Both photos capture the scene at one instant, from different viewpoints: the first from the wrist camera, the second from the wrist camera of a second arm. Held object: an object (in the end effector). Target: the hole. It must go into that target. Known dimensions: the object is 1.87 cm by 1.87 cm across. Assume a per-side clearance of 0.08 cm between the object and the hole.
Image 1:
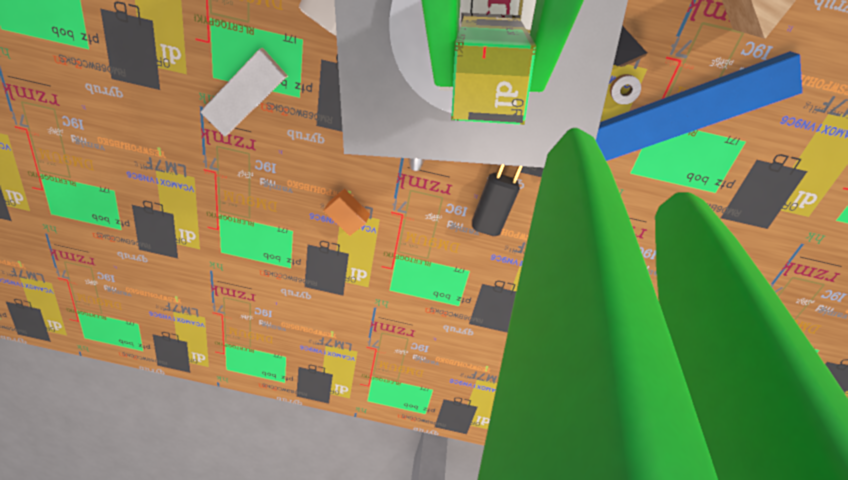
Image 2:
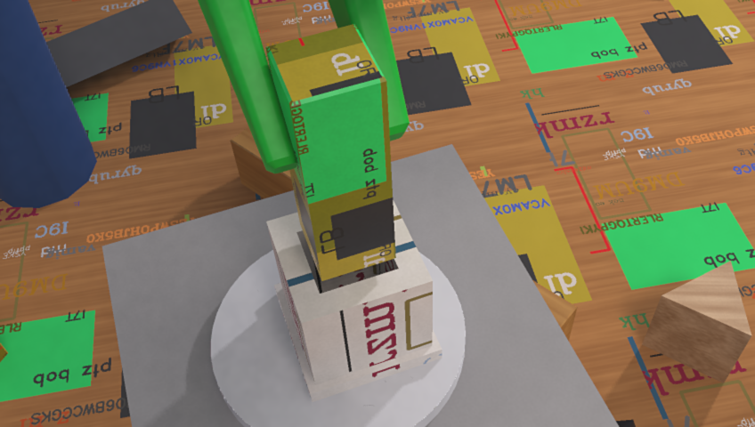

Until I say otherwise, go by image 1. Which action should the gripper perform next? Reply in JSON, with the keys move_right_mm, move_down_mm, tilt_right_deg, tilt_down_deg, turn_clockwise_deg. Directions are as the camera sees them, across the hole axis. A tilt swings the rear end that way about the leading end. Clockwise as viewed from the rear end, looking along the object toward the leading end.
{"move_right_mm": -0.4, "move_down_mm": 0.0, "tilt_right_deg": 0, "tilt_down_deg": 0, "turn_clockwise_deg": 0}
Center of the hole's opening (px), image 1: (487, 45)
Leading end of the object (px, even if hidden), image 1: (489, 46)
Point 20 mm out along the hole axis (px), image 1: (488, 55)
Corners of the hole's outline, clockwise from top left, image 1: (461, 12), (520, 15), (513, 76), (457, 73)
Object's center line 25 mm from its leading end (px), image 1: (489, 60)
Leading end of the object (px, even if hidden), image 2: (347, 242)
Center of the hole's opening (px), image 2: (346, 250)
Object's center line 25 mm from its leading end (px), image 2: (338, 173)
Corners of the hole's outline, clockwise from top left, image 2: (296, 232), (371, 209), (398, 268), (319, 293)
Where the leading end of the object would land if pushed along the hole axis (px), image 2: (348, 249)
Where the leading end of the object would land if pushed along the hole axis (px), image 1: (489, 45)
